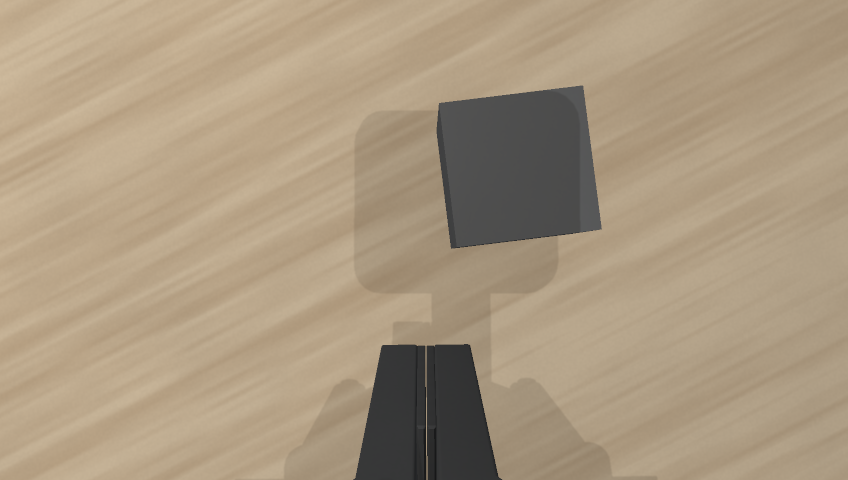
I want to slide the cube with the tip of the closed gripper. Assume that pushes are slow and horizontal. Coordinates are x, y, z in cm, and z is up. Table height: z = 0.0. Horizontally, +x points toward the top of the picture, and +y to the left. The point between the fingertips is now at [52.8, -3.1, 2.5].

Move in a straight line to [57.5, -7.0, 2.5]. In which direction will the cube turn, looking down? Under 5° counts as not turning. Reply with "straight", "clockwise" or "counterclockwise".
counterclockwise
